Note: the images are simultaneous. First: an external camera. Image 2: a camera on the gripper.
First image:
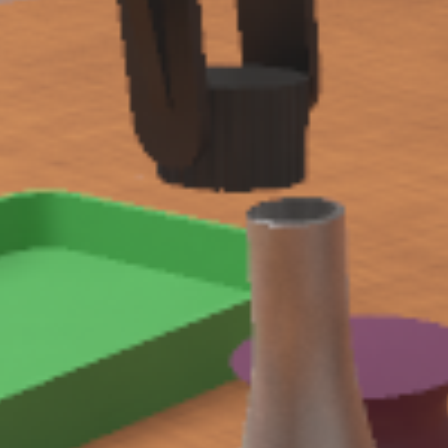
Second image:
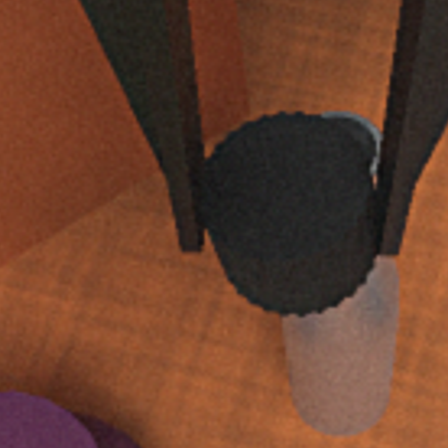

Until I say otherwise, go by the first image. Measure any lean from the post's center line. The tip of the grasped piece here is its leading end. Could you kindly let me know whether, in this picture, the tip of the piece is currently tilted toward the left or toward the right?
The tip is tilted toward the left.

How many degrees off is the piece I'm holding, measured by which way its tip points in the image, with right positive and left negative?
-4°

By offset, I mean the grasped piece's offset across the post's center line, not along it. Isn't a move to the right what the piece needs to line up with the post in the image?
Yes

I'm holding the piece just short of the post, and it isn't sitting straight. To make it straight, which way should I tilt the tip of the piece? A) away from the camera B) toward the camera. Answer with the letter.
A

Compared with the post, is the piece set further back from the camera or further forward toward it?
Further back

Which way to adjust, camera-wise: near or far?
Near.

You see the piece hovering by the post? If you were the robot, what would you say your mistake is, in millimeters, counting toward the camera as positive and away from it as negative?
-13 mm
